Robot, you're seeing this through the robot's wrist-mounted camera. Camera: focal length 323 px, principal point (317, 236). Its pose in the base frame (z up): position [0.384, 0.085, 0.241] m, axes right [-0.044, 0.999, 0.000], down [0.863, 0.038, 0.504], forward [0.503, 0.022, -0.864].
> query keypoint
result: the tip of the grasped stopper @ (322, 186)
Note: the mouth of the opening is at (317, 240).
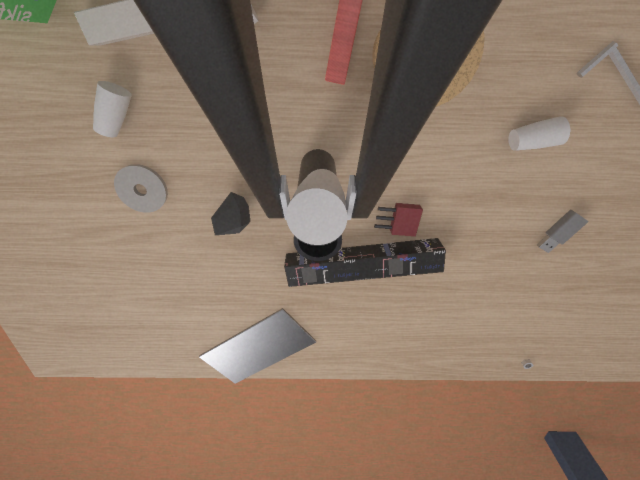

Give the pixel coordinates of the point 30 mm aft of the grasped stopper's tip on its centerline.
(316, 216)
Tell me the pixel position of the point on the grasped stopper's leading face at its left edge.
(304, 186)
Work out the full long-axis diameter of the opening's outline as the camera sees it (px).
39 px
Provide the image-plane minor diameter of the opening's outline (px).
34 px
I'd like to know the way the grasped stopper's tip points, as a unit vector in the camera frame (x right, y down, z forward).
[0.07, -0.45, 0.89]
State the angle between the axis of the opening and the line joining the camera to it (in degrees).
31°
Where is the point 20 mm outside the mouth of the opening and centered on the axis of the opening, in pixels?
(317, 265)
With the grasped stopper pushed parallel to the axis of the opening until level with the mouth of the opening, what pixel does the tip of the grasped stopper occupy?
(321, 179)
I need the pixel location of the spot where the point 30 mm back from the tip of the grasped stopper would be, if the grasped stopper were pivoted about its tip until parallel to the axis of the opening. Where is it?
(323, 221)
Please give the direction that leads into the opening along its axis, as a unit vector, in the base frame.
[0.00, 0.00, -1.00]
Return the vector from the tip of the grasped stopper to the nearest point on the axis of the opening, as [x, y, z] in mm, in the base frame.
[30.5, -0.4, 0.0]
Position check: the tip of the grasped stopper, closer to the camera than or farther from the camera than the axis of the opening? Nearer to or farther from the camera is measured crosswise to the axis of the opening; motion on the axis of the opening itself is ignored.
closer
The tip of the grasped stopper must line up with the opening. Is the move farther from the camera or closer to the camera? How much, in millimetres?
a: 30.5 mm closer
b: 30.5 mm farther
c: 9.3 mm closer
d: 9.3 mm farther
b
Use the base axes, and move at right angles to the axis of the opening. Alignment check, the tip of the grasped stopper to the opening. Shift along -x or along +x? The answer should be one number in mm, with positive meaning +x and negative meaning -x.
+30.5
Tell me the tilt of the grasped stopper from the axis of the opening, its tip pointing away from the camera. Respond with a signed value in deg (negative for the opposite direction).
+4
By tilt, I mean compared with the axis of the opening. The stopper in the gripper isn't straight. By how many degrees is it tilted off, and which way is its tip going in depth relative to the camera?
4°, tip away from the camera
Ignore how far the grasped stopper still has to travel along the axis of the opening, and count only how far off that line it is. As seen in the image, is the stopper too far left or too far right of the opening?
Too far right
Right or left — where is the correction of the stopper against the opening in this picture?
Left
